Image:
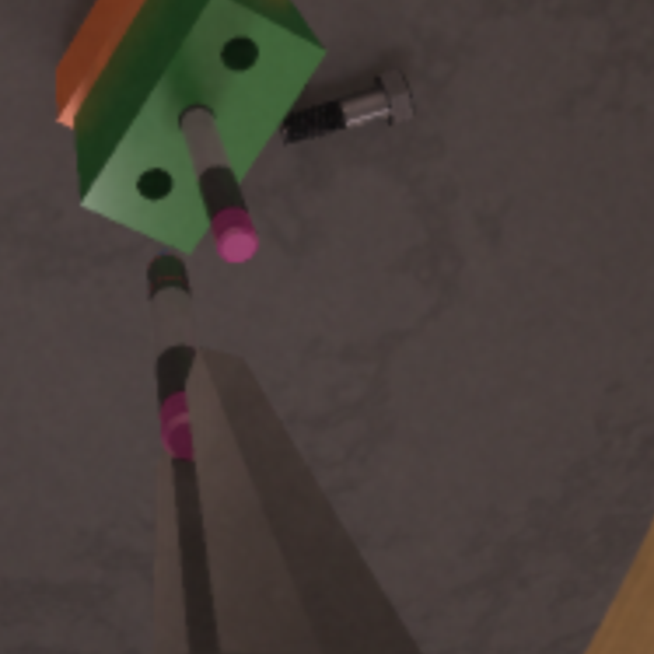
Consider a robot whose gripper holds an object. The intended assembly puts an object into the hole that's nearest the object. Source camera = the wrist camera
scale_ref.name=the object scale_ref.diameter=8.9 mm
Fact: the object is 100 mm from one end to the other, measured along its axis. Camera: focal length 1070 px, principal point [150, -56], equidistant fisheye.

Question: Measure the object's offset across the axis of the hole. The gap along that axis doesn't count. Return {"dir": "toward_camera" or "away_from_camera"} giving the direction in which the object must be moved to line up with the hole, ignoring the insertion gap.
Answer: {"dir": "toward_camera"}

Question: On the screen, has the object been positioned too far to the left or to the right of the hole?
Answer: It has been positioned too far to the left.

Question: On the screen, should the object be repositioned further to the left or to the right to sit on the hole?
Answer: It should be repositioned further to the right.

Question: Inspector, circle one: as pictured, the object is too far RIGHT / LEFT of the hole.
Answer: Left

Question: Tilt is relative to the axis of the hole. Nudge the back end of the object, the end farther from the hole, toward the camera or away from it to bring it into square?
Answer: Away from it
